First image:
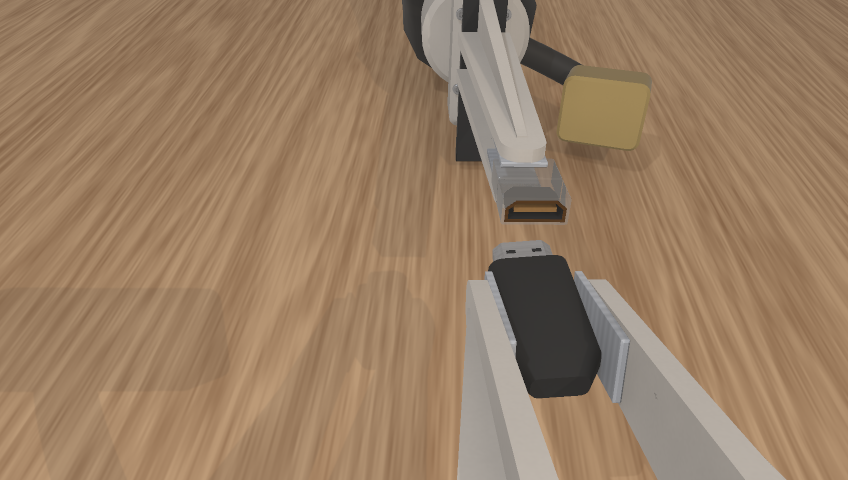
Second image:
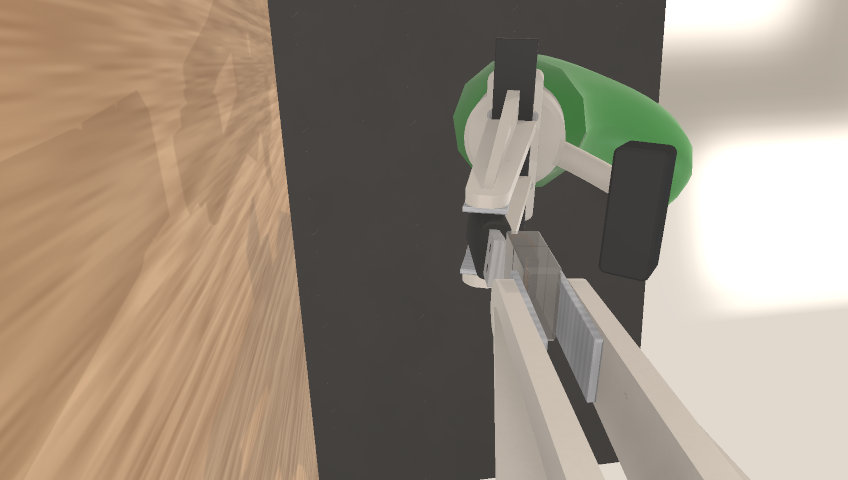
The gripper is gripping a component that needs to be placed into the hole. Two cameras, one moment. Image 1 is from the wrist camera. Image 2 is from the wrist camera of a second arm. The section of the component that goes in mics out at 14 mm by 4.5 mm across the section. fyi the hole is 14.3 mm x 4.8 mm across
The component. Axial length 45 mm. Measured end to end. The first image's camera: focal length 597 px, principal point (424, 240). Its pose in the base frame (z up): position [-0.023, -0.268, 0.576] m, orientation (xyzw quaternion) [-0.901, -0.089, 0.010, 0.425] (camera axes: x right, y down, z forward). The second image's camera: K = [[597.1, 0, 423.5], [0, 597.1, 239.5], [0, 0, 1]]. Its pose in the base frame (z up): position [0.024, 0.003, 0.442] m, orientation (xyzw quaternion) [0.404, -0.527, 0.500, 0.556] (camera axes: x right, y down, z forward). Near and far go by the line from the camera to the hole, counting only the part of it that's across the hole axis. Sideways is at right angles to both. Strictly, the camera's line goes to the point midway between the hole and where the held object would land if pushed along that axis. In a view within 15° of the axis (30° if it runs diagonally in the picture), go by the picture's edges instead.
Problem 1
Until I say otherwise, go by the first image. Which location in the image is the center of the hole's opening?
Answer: (535, 211)
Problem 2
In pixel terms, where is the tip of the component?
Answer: (520, 248)
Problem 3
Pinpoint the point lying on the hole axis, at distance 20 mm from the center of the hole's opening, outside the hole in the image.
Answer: (550, 255)
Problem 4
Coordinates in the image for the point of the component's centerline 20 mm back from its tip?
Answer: (535, 300)
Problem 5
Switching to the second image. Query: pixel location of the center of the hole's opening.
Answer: (520, 263)
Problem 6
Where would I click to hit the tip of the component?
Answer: (498, 264)
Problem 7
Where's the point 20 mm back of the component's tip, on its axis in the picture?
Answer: (488, 238)
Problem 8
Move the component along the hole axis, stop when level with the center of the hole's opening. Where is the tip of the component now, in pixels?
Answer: (505, 283)
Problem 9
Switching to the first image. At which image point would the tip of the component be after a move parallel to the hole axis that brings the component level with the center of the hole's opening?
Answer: (513, 222)
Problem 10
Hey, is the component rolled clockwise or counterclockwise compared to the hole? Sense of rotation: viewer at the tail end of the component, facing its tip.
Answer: Counterclockwise
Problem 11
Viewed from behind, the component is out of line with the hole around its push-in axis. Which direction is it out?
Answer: Counterclockwise
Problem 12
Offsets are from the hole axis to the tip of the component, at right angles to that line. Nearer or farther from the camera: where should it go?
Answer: nearer
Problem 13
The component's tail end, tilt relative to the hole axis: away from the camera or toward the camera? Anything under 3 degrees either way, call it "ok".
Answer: ok
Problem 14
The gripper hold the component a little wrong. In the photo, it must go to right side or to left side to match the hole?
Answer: Right side
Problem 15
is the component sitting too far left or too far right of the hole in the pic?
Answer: too far left
